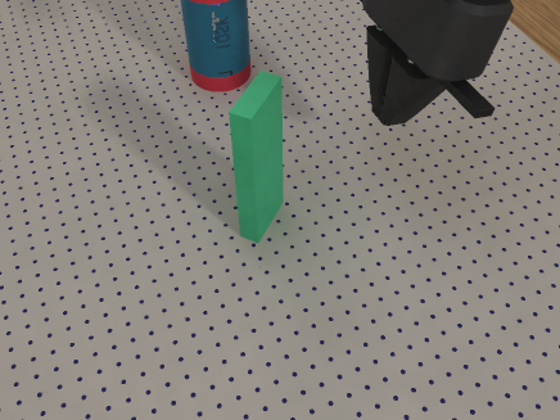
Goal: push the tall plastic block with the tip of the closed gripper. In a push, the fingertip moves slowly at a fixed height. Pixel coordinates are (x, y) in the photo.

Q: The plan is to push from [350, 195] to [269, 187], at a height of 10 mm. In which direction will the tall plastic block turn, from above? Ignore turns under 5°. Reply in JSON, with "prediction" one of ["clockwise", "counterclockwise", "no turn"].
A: {"prediction": "counterclockwise"}
